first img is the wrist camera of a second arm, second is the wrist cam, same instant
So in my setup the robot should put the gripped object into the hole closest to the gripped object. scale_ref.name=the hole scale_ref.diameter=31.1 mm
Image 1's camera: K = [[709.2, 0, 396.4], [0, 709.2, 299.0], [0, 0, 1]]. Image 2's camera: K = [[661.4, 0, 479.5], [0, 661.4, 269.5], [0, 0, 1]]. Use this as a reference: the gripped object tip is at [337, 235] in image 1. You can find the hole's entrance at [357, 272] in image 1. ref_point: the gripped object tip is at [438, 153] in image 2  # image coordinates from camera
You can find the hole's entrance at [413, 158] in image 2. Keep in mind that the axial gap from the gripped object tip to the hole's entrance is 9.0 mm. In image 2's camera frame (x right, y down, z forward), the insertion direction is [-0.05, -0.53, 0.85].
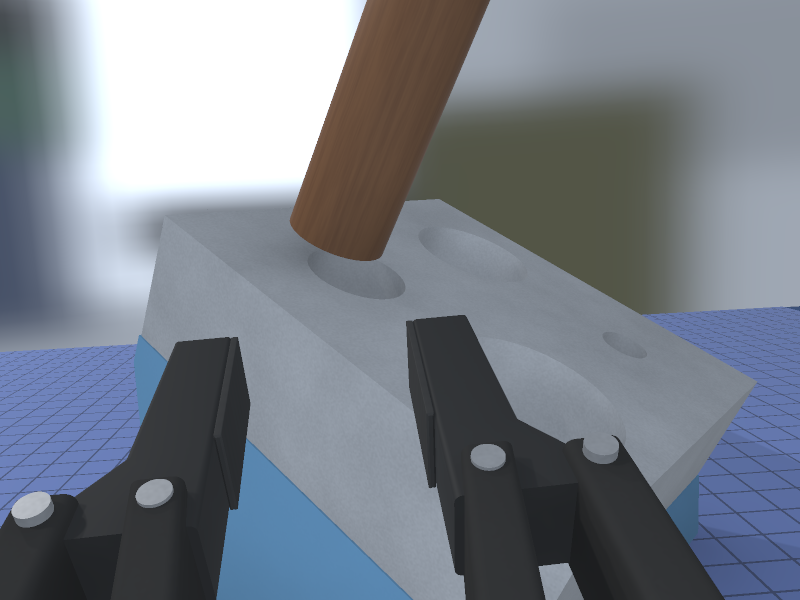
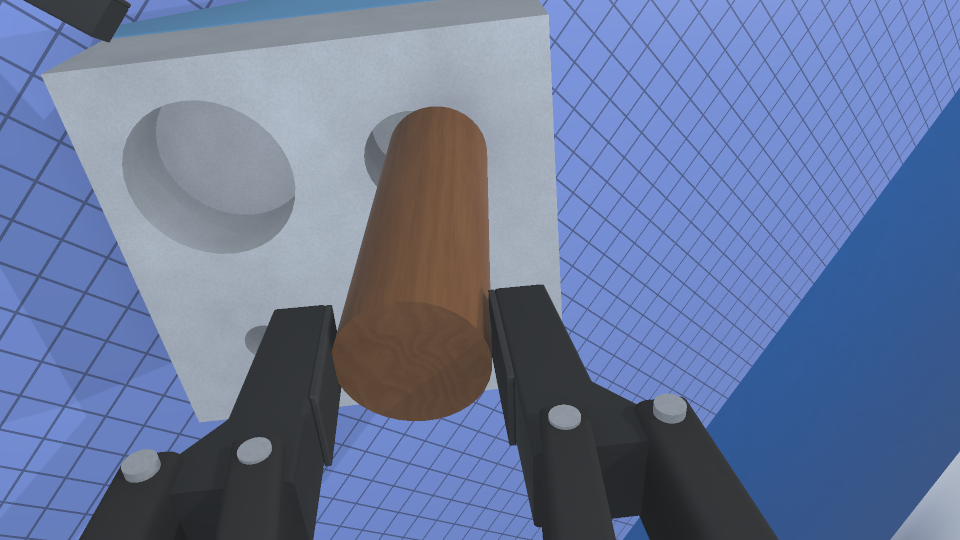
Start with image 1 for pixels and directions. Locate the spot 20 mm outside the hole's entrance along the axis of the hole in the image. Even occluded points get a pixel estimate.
[376, 213]

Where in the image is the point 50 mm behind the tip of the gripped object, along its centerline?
[399, 75]

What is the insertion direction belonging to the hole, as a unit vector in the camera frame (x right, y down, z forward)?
[-0.31, 0.86, 0.41]

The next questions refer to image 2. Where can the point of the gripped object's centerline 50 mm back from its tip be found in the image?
[427, 241]

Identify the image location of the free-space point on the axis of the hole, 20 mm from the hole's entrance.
[411, 185]

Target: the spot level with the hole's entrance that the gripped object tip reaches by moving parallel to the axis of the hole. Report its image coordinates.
[438, 142]

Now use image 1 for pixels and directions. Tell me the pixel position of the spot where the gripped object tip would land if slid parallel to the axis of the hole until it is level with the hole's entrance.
[329, 261]

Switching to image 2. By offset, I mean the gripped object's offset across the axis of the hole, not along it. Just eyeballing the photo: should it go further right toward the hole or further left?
It should go further left.

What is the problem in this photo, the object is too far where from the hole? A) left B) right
B

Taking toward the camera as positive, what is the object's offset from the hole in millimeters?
5.8 mm

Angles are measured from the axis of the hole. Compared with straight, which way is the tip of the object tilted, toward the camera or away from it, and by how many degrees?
Toward the camera, 3°

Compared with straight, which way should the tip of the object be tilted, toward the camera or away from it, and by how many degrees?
Away from the camera, 3°

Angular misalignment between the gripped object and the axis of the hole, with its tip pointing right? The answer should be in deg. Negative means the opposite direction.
+3

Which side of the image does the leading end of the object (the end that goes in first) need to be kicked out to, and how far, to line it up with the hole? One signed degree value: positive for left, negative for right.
3°

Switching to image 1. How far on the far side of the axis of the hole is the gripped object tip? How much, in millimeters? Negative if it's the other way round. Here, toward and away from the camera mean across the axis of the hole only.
+1.8

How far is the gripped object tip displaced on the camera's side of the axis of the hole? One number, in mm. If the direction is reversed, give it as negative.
-1.8

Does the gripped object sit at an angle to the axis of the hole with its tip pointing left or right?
left

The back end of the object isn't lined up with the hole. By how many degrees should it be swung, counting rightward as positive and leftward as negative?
-4°
